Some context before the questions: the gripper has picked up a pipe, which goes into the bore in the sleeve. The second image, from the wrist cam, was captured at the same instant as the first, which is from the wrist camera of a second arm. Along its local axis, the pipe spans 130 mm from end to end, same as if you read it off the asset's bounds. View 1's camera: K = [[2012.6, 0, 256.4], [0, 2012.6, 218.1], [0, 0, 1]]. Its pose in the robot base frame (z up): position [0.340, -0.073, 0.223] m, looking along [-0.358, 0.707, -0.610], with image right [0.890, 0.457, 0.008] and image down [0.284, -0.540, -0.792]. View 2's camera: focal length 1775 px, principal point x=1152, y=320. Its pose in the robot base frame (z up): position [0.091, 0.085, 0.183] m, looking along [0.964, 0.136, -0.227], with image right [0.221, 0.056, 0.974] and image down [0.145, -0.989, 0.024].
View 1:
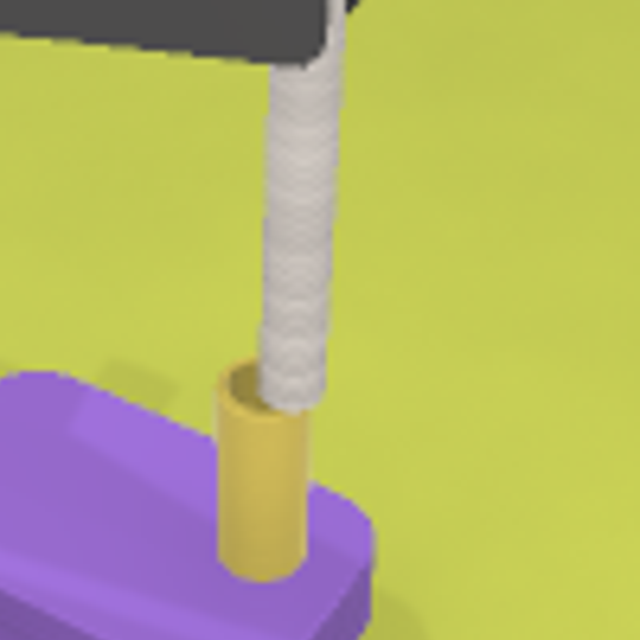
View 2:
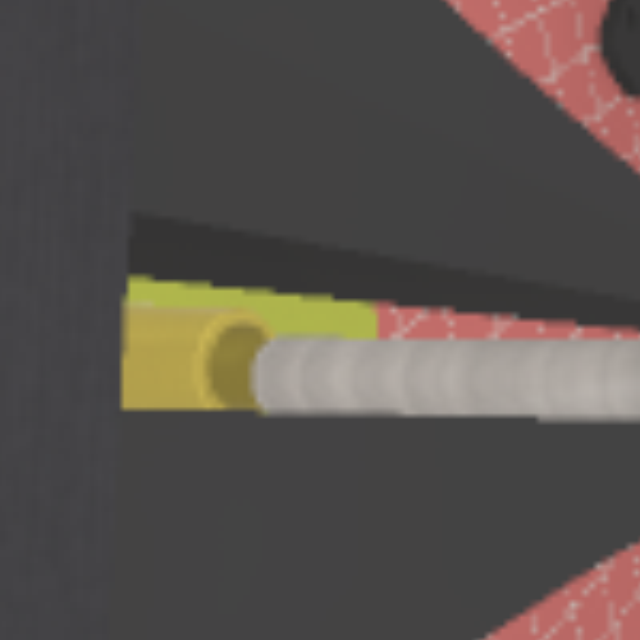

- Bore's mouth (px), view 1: x=263, y=384
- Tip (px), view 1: x=291, y=389
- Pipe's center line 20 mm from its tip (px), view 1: x=297, y=267
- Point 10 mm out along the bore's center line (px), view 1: x=264, y=326
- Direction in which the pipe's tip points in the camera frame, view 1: [-0.02, 0.80, 0.60]
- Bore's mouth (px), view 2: x=241, y=366
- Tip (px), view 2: x=279, y=376
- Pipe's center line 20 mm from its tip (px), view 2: x=442, y=378
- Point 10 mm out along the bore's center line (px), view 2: x=323, y=369
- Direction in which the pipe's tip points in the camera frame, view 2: [-0.98, 0.00, 0.22]
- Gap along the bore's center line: 0.13 cm
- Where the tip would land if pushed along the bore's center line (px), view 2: x=269, y=375
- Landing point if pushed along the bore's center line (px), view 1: x=291, y=396

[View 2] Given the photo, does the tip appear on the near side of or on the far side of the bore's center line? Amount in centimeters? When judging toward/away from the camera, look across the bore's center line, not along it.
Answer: 0.42 cm to the far side

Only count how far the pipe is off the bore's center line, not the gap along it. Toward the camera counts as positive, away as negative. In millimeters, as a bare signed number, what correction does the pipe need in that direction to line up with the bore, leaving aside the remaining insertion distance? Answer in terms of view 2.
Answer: 4.2

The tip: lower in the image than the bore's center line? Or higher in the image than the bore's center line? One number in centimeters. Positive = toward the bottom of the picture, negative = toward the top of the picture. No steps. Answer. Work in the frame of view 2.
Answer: +0.09

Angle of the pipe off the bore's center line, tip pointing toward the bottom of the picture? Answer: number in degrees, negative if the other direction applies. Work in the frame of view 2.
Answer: +1

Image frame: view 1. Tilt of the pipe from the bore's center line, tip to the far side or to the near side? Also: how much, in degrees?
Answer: 1 degree to the near side
